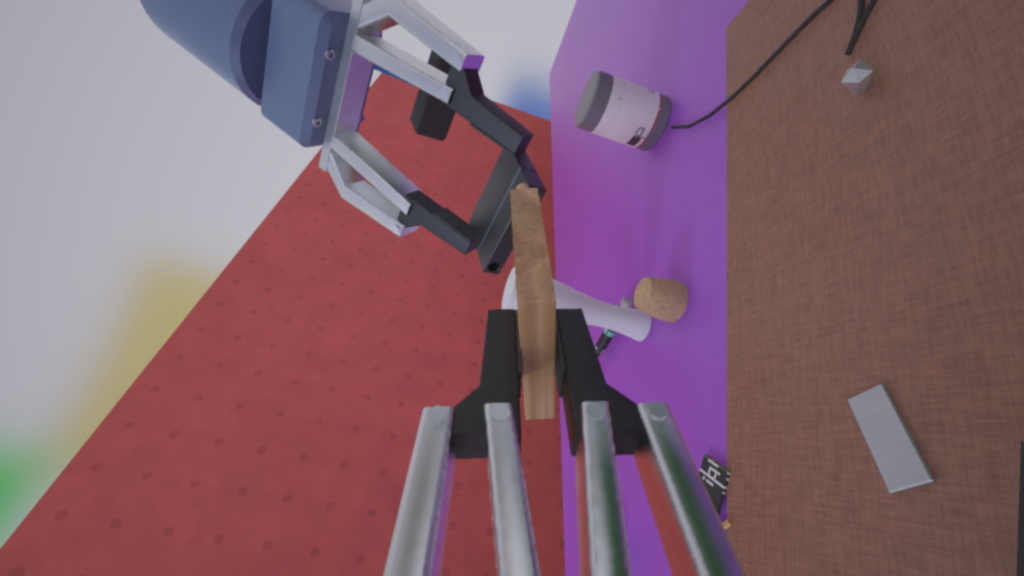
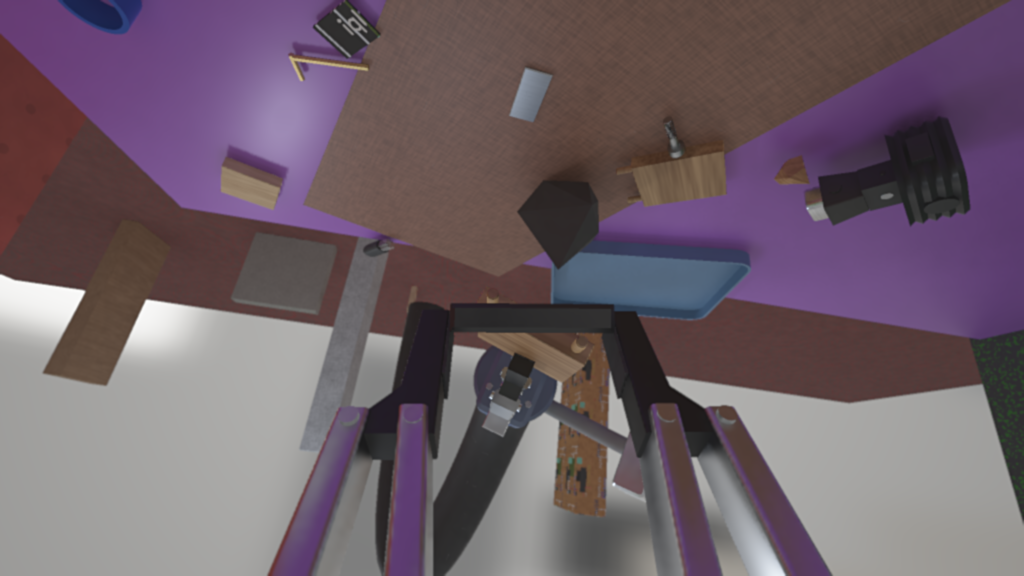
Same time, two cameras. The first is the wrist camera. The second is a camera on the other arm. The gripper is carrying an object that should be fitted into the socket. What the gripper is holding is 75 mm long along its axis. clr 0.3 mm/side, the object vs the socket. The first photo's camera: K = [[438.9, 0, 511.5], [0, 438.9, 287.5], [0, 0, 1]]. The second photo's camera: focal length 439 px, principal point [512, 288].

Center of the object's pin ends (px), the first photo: [524, 231]
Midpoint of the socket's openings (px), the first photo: [512, 233]
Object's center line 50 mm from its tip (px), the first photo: [533, 311]
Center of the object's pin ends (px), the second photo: [537, 317]
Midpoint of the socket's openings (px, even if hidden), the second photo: [523, 321]
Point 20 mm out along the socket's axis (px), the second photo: [520, 322]
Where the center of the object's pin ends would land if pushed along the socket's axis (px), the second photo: [538, 316]
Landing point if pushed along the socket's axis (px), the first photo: [522, 224]
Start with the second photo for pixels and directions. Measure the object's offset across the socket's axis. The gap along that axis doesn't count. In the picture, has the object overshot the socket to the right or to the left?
It has overshot to the right.
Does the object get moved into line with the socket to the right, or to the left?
left
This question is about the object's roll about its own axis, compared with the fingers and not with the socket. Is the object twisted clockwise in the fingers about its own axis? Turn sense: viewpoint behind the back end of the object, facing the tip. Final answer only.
No
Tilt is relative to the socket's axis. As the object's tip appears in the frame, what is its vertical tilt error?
Tip tilted up
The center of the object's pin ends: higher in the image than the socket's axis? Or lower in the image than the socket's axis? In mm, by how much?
Higher, 1.7 mm
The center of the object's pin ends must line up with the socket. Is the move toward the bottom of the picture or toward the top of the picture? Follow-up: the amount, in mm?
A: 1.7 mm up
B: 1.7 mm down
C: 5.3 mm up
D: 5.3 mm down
B
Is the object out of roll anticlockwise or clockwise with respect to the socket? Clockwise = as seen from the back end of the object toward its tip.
Anticlockwise
